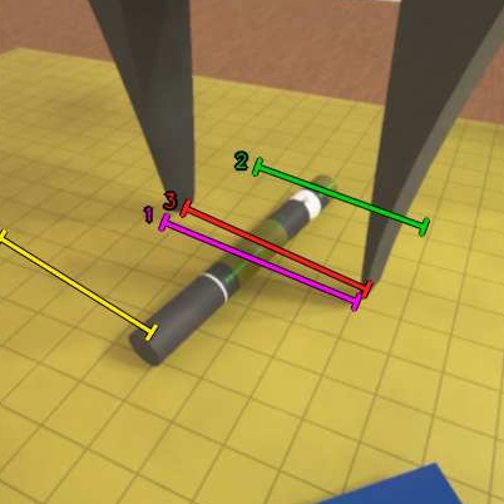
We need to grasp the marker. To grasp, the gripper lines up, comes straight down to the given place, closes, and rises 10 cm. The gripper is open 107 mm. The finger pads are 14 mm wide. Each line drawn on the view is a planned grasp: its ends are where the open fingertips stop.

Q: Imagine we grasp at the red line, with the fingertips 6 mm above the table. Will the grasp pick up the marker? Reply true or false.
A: true
